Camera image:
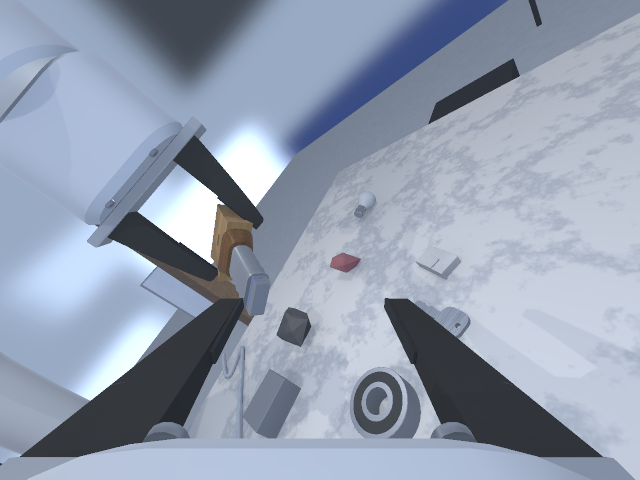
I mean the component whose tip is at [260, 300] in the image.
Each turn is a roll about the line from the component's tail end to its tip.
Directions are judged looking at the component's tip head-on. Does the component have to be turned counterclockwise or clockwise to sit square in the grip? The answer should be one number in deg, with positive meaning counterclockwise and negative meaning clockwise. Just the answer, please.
-31
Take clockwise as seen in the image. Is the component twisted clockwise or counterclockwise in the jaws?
counterclockwise
